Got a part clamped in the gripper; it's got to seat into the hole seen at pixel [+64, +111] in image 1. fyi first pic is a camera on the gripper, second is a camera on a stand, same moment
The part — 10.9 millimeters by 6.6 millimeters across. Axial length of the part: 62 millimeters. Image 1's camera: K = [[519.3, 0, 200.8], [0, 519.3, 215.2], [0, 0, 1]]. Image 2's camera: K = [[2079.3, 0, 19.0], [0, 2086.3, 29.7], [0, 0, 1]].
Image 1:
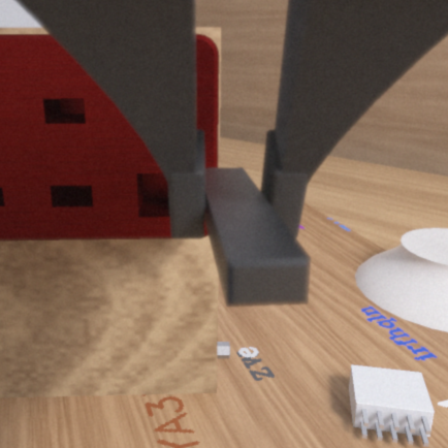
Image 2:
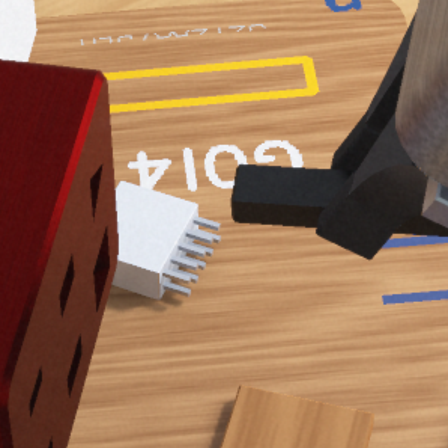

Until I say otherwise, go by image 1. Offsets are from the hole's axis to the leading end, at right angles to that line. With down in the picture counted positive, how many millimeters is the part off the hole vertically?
13.4 mm

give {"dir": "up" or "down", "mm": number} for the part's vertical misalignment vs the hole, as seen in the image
{"dir": "down", "mm": 13.4}

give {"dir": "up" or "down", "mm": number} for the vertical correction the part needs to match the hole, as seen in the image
{"dir": "up", "mm": 13.4}

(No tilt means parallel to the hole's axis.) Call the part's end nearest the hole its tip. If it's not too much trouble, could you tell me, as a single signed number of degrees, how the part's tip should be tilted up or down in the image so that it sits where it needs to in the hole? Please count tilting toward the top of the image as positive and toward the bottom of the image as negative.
+3°

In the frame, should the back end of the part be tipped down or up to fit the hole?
down

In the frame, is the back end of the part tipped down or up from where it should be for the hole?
up

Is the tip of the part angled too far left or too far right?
Too far left

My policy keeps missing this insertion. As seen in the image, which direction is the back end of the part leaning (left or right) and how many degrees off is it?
Right, 2 degrees

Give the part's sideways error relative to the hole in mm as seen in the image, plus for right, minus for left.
+42.2 mm

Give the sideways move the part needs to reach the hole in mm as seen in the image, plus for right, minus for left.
-42.2 mm
